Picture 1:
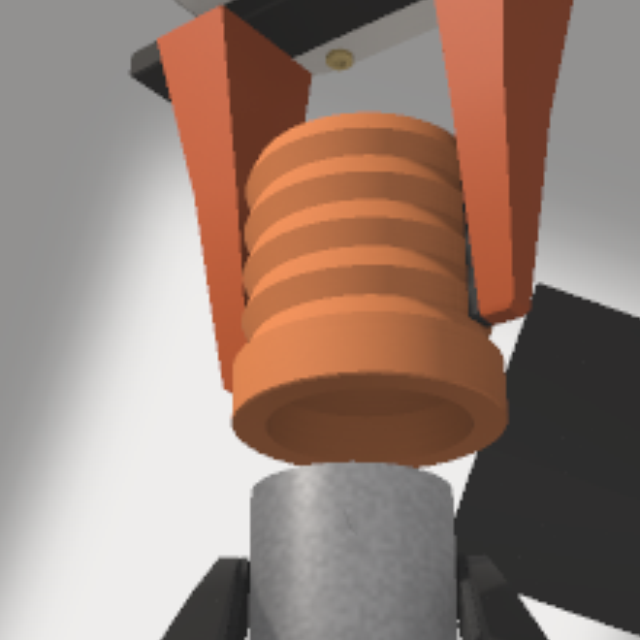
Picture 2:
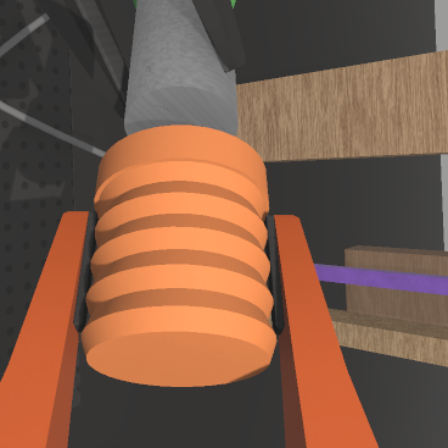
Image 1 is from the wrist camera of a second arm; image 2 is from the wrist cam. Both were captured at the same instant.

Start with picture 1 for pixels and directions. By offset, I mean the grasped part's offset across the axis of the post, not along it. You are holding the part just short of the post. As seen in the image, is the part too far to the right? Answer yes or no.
Yes
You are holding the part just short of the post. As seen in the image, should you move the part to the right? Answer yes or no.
No
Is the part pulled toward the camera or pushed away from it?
pushed
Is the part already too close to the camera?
No
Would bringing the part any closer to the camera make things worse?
No
